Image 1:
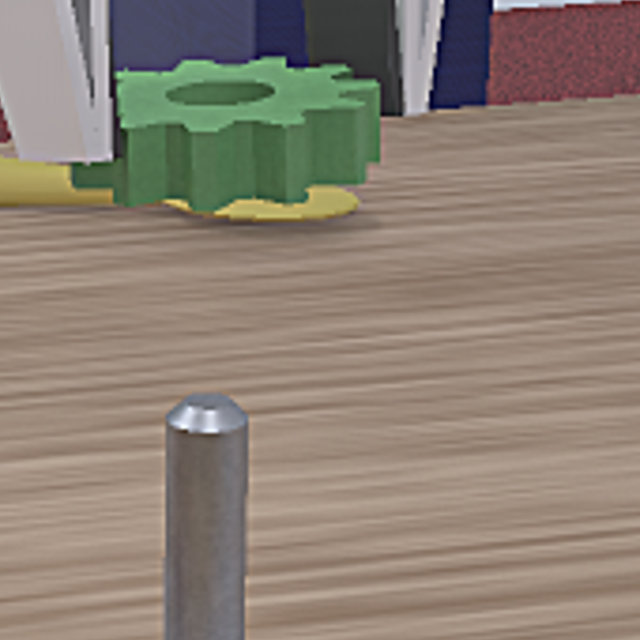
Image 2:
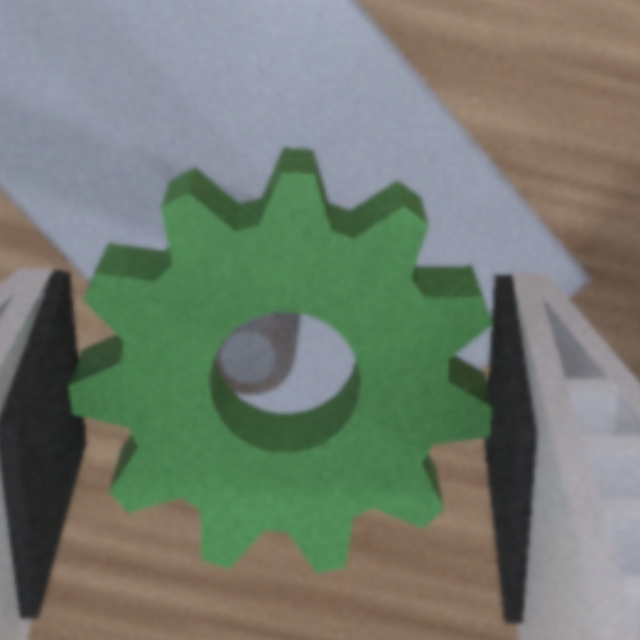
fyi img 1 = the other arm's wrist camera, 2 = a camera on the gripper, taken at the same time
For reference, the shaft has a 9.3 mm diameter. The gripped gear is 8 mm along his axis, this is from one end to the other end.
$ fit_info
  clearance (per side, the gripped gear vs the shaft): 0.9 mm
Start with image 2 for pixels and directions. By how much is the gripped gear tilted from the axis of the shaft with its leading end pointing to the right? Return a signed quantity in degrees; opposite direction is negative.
-3
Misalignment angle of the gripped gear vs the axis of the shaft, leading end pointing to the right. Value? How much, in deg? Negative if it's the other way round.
-3
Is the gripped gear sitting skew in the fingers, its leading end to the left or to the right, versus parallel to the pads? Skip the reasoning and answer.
Left
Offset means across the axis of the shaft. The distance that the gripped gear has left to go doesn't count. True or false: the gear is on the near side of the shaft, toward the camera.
True
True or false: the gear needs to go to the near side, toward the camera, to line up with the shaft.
False
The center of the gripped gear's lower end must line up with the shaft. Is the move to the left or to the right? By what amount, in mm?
3.1 mm left
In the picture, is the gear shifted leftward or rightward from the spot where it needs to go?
It's shifted rightward.
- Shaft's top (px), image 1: [207, 401]
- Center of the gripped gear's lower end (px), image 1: [222, 168]
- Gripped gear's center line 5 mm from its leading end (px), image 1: [220, 121]
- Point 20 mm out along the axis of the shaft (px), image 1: [210, 231]
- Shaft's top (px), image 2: [248, 357]
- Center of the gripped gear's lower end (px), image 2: [285, 347]
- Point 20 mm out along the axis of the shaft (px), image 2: [232, 429]
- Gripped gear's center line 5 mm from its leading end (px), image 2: [285, 369]
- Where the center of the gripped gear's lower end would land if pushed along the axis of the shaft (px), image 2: [300, 250]
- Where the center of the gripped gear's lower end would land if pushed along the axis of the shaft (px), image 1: [217, 441]
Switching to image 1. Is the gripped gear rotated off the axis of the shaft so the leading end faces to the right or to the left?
Right
